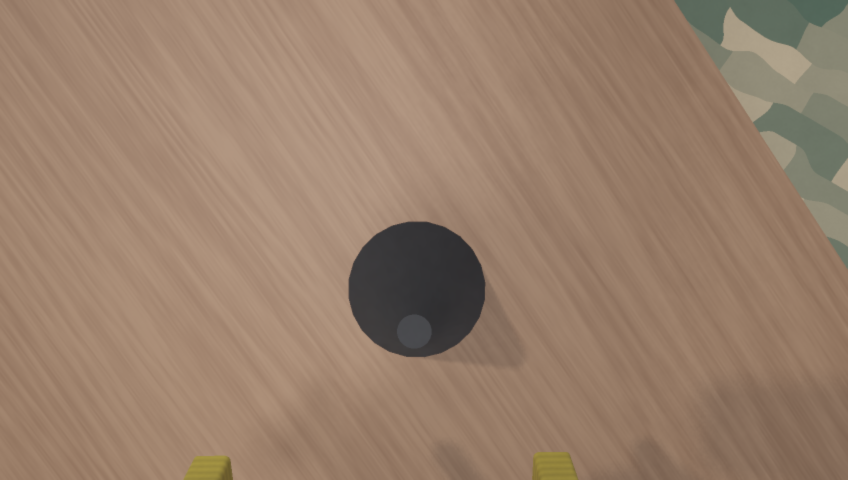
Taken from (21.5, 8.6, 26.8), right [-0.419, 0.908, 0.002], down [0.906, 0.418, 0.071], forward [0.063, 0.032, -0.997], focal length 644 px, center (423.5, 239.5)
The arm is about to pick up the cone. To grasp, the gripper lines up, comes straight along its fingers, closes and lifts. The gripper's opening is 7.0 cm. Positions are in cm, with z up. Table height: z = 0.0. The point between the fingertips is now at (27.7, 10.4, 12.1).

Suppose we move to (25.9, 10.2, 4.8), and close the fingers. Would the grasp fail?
No.
